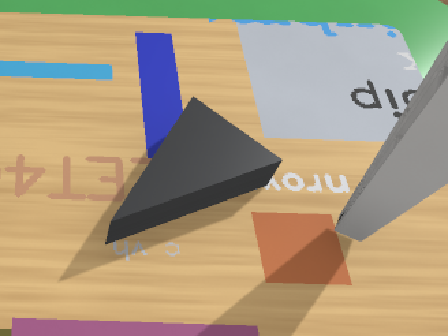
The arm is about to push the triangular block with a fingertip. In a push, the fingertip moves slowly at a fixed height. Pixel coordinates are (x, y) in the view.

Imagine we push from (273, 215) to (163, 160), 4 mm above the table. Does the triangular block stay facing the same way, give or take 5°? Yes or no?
No
